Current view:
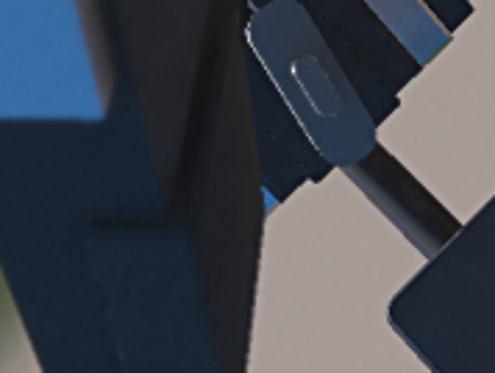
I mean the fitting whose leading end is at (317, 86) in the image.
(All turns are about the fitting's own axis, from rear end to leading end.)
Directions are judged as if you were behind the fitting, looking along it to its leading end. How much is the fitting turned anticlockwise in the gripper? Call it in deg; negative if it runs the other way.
11
